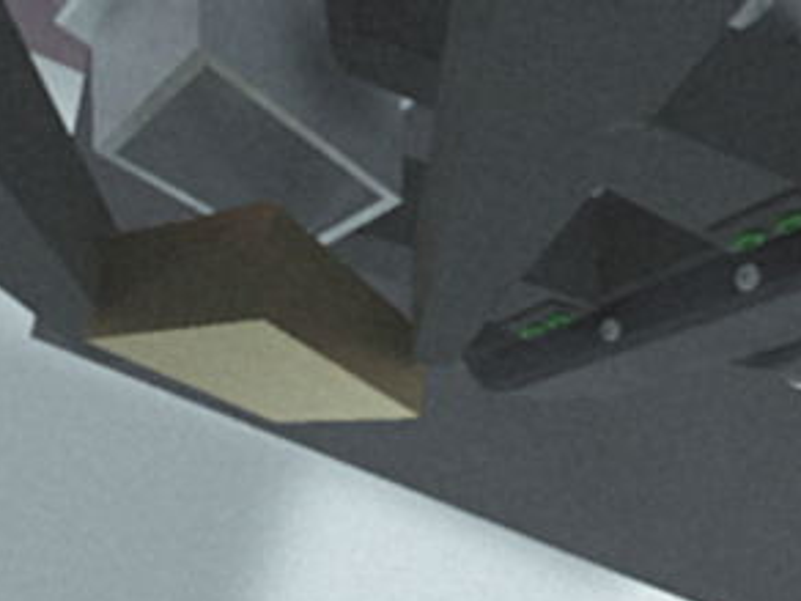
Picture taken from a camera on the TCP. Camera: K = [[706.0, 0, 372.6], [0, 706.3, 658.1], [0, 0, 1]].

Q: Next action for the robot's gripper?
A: Swing the held lid's tail end 5.4° to the right and 6.6° nearer to the camera, pivoting on its leading end. Twist it 12.6° anticlockwise, as seen from its tail end. Shift the held lid 3.0 mm to the left and 2.2 mm nearer to the camera. Then push it straight on.
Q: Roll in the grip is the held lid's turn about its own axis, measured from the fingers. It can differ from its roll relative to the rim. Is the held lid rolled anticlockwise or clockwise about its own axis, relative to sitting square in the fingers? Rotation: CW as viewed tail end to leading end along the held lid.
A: Anticlockwise
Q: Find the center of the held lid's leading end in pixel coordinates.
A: (278, 290)
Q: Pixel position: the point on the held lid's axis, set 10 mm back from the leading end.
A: (272, 364)
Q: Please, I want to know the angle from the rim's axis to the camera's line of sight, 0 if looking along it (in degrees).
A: 55.7
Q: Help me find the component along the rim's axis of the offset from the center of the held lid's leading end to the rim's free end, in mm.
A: 14.1
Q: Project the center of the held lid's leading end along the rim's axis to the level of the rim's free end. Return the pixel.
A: (277, 189)
